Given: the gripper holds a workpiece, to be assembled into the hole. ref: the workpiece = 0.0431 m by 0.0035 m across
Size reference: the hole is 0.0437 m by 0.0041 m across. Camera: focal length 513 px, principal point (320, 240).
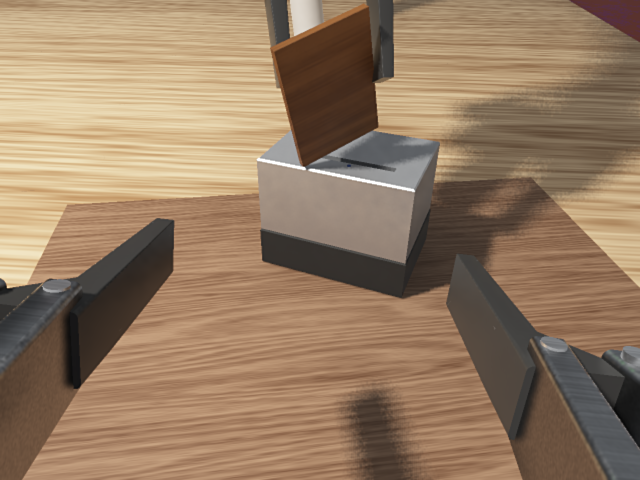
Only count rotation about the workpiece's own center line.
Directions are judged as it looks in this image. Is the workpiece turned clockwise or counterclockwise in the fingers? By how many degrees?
counterclockwise, 18.0 degrees

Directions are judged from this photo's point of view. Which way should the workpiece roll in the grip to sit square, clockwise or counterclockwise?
clockwise

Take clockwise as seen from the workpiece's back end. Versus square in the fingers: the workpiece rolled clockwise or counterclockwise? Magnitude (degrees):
counterclockwise, 18.0 degrees
